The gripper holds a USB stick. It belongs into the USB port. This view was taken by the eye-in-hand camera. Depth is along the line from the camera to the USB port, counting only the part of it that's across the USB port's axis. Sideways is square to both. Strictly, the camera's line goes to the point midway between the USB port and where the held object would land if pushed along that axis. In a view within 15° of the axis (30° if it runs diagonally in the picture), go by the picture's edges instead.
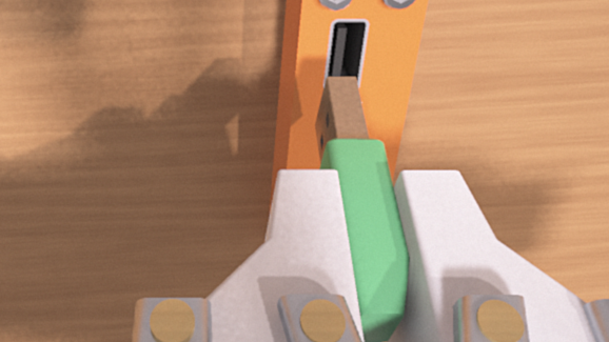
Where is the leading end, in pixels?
(334, 101)
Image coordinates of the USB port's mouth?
(345, 56)
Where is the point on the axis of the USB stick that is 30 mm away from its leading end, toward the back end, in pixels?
(367, 287)
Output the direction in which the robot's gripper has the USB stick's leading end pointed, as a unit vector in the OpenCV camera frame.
[0.00, -0.75, 0.66]
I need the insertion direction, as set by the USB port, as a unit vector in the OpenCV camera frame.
[-0.05, -0.50, 0.86]
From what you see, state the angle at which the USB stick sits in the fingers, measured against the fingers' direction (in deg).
0 deg
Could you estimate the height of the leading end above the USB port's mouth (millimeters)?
9.7 mm
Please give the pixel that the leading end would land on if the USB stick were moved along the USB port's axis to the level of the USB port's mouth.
(321, 70)
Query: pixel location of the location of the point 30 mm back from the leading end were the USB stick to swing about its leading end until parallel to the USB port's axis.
(392, 238)
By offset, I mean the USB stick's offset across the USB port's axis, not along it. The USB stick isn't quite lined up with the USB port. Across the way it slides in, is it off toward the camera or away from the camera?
away
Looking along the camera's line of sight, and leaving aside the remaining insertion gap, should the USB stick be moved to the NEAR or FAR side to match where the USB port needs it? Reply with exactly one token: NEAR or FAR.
NEAR
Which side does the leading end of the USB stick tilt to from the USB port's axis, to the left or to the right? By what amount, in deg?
Right, 10 deg
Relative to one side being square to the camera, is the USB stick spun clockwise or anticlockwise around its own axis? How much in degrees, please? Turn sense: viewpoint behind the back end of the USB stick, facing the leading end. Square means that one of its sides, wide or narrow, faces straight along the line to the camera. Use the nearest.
Clockwise, 16 deg
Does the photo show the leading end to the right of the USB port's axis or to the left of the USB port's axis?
Left
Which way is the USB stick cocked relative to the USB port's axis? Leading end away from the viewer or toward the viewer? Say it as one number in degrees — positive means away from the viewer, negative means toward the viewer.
-16
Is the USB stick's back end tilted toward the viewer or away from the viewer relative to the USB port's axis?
Away
